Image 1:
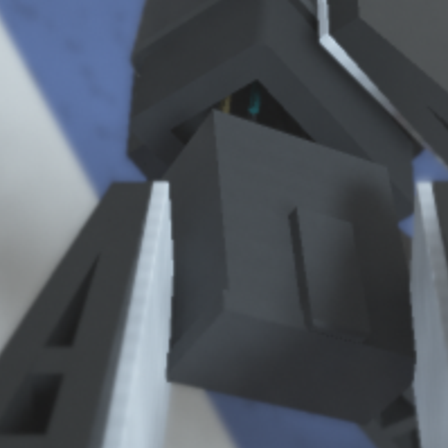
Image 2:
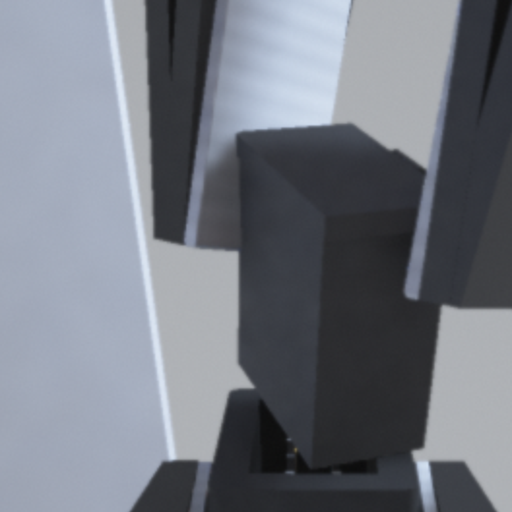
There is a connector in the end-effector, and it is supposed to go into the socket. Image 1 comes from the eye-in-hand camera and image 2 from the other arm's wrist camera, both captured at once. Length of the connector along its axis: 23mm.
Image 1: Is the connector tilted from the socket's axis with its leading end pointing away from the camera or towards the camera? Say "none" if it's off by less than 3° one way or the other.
Towards
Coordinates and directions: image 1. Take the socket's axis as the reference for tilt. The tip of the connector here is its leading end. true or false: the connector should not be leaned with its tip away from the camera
false
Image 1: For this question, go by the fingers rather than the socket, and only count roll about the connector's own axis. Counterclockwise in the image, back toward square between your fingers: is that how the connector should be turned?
Yes
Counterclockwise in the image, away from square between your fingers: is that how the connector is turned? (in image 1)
No
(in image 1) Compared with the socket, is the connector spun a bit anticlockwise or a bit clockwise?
anticlockwise
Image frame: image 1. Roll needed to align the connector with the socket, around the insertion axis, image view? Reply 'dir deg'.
cw 22
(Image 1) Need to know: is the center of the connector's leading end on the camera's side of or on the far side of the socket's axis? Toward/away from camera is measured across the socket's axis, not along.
Camera's side
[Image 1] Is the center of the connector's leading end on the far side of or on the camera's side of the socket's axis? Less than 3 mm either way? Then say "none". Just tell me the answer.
none
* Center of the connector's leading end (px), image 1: (274, 170)
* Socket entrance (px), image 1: (274, 169)
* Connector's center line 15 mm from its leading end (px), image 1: (290, 293)
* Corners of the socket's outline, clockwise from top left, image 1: (169, 130), (257, 78), (375, 206), (290, 249)
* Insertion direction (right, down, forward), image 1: [0.06, -0.65, 0.76]
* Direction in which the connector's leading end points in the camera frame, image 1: [-0.10, -0.74, 0.66]
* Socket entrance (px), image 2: (313, 432)
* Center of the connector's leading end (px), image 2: (325, 406)
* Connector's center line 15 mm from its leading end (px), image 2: (334, 258)
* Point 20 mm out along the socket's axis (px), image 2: (313, 219)
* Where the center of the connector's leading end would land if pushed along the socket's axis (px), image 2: (325, 428)
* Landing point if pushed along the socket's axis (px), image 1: (275, 156)
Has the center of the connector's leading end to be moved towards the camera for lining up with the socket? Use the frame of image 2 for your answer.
Yes
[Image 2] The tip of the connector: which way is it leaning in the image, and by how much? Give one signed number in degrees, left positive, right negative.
3°
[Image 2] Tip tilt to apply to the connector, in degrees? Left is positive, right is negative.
-3°
